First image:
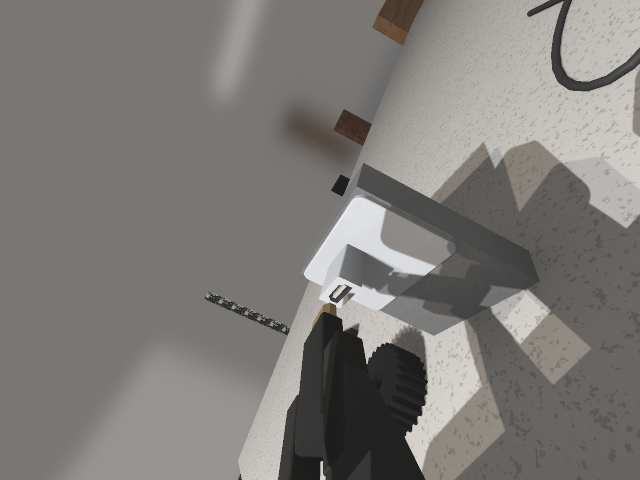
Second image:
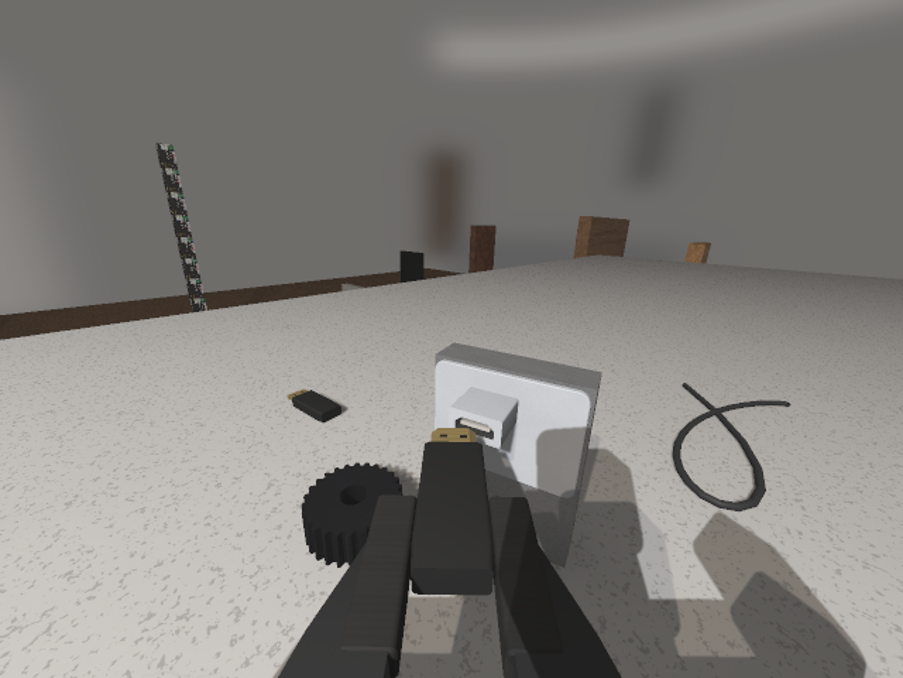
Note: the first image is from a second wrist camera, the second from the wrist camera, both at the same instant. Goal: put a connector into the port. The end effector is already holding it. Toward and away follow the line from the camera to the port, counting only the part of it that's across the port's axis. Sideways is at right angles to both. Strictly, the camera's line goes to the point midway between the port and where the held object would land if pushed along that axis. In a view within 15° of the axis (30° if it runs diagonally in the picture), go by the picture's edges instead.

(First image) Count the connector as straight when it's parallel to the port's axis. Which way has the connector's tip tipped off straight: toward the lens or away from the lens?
Away from the lens, by 25°.
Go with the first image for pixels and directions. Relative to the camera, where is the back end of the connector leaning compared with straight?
Toward the camera
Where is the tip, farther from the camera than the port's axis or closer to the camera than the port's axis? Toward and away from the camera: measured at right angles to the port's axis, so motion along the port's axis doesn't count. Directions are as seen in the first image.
Farther
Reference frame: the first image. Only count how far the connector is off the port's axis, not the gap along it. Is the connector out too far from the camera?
Yes
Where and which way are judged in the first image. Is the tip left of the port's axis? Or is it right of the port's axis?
Left
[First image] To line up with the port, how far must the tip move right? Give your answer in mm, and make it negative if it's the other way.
3.9
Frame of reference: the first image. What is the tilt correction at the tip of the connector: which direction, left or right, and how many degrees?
Right, 10°
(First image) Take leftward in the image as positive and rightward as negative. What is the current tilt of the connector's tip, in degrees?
10°
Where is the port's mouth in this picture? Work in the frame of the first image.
(339, 293)
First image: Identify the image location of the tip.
(322, 316)
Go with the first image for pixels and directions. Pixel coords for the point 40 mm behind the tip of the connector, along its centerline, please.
(321, 412)
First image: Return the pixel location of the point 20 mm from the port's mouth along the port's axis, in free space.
(327, 338)
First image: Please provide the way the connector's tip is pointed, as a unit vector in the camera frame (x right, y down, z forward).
[0.01, -0.36, 0.93]
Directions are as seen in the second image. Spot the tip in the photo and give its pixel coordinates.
(453, 433)
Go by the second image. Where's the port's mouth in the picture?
(474, 427)
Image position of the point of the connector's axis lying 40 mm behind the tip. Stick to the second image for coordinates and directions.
(452, 549)
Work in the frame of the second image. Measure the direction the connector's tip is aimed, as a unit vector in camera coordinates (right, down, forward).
[0.01, -0.36, 0.93]
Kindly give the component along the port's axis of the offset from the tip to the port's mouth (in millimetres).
11.3 mm
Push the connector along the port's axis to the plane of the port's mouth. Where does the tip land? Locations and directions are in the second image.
(468, 417)
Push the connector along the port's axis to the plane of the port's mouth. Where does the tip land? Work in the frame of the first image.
(329, 292)
